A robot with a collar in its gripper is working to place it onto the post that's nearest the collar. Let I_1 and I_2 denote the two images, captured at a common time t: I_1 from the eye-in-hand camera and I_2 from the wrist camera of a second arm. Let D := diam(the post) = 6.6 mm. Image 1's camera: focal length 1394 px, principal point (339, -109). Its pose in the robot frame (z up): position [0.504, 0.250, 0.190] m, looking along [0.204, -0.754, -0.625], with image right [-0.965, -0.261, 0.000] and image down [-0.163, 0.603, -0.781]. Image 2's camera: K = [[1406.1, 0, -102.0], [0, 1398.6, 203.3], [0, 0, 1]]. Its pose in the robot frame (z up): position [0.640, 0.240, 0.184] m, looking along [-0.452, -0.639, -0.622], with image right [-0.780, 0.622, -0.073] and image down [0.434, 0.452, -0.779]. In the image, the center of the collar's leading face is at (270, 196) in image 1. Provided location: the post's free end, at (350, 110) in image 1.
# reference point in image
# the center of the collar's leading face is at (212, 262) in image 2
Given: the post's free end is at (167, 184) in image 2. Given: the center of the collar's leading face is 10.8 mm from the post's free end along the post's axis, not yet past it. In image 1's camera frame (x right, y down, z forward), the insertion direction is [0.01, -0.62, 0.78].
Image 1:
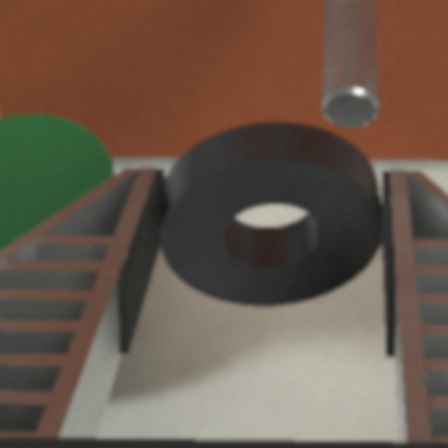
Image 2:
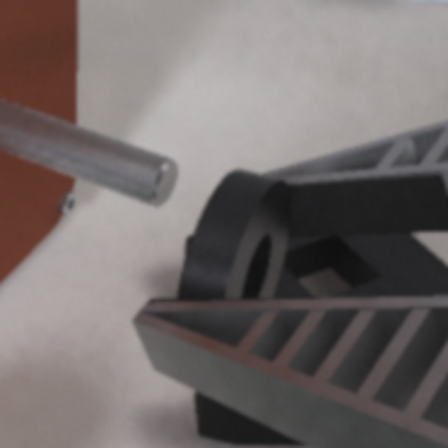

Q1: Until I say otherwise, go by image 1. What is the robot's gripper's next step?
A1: Tilt the collar's tail end 5° left, pivoting on its leading end. Move the collar 8.5 mm right and 2.2 mm toward the camera. Then push it straight on.
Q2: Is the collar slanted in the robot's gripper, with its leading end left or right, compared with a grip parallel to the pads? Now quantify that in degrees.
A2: 5° left
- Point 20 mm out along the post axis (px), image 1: (348, 256)
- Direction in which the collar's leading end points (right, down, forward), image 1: [-0.08, -0.60, 0.80]
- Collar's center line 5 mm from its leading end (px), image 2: (251, 273)
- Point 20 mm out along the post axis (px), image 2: (315, 237)
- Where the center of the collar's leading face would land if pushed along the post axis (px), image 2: (133, 231)
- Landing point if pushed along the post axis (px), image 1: (275, 120)
